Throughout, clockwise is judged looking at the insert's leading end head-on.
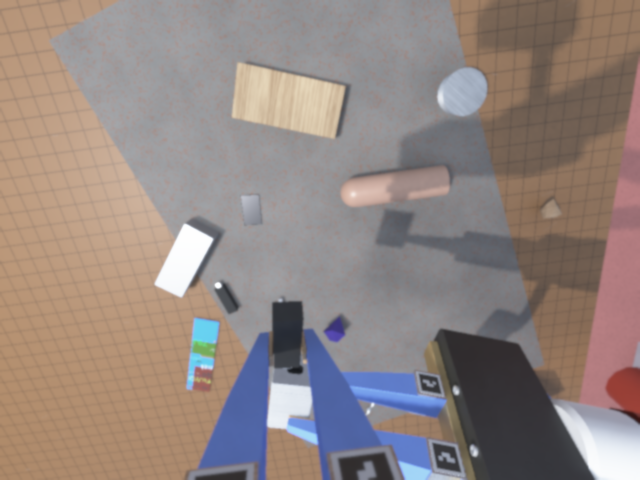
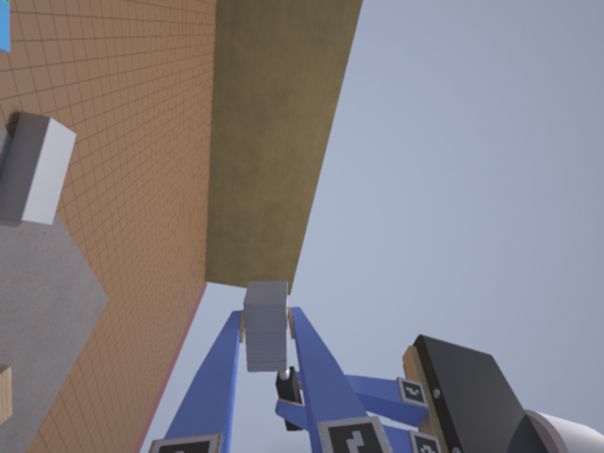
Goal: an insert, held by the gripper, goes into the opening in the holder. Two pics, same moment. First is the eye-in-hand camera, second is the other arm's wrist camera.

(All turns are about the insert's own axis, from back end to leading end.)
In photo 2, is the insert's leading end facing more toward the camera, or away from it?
Toward
